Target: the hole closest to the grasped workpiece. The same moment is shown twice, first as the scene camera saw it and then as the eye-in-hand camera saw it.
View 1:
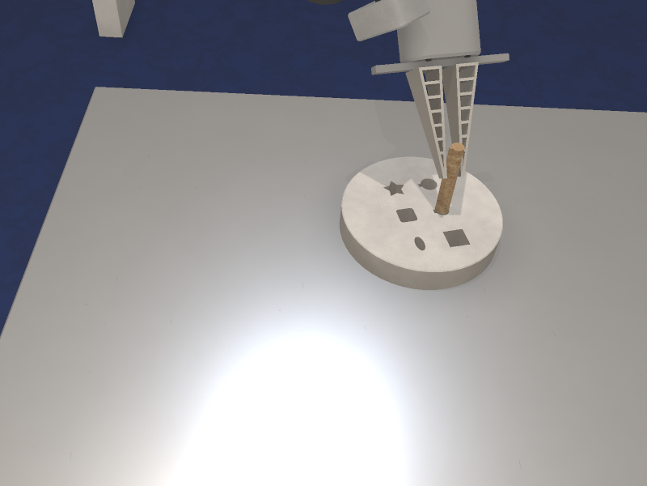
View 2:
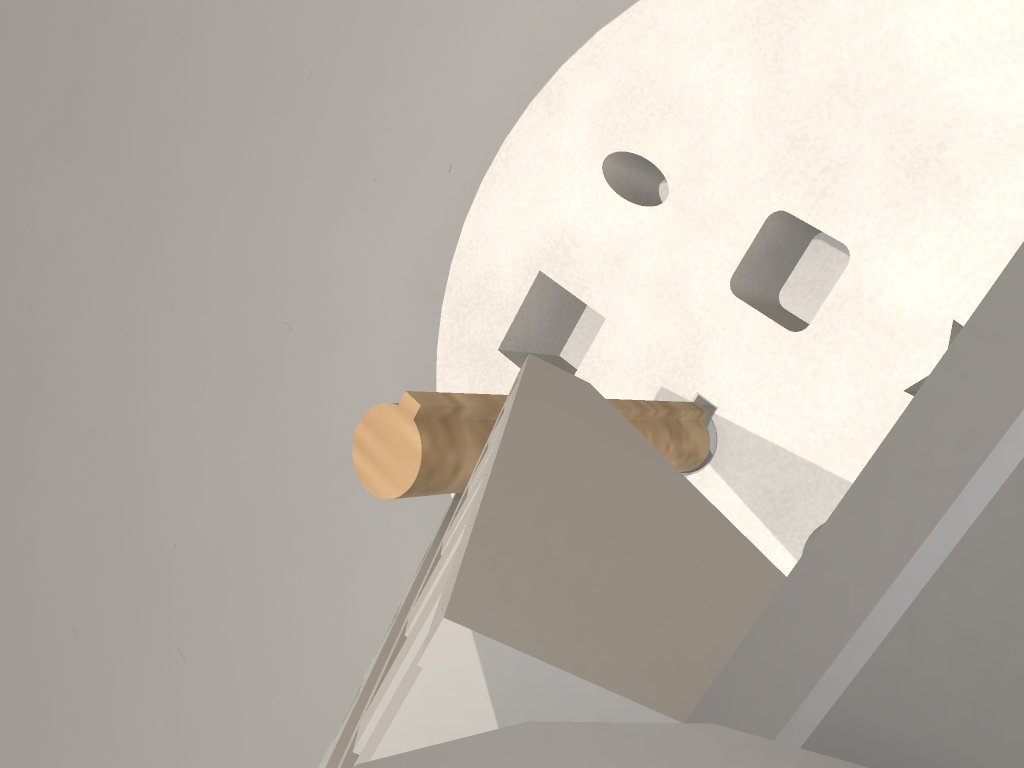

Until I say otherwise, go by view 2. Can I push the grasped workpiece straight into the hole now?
Yes. It's lined up and straight, so push it straight in.
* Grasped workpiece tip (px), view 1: [442, 209]
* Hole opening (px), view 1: [442, 210]
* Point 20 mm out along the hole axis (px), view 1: [446, 193]
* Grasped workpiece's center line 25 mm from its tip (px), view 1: [447, 189]
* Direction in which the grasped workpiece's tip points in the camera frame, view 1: [-0.05, 0.68, 0.73]
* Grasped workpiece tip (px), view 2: [681, 440]
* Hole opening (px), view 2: [683, 438]
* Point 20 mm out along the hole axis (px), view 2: [625, 440]
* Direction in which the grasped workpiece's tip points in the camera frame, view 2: [0.60, 0.04, 0.80]
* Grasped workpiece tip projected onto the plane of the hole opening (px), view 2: [682, 440]
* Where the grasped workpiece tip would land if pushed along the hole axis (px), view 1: [442, 210]
